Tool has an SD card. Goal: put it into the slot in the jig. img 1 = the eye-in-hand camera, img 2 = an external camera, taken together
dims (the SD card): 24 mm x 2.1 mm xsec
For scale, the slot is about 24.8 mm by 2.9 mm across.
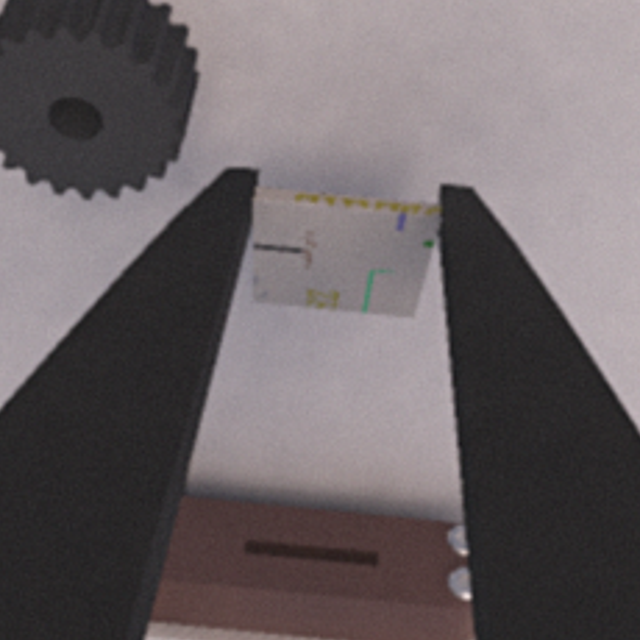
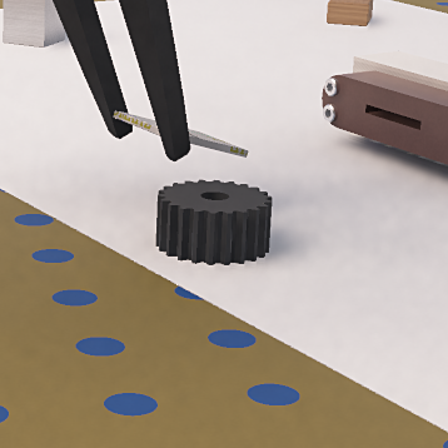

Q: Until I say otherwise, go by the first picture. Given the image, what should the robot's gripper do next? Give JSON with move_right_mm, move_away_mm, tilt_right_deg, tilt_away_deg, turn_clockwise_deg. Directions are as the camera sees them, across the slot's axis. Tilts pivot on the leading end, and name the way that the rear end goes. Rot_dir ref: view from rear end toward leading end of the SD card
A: {"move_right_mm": -0.6, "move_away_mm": -0.7, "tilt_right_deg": -1, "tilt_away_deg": 18, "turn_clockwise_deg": 0}
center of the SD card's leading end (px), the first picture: (334, 304)
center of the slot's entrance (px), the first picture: (311, 552)
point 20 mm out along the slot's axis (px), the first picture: (316, 490)
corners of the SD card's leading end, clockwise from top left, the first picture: (255, 289), (414, 305), (414, 318), (253, 302)
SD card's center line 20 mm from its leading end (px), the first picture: (342, 243)
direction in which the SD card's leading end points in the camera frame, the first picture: [-0.02, 0.50, 0.86]
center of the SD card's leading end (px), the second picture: (222, 144)
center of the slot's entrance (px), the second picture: (392, 116)
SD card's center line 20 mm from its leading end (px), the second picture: (170, 131)
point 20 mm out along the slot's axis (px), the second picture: (345, 124)
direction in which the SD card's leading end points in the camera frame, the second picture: [0.78, 0.19, 0.60]
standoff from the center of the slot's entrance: 67.3 mm
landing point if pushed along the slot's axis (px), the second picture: (391, 118)
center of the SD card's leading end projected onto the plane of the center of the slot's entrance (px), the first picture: (315, 549)
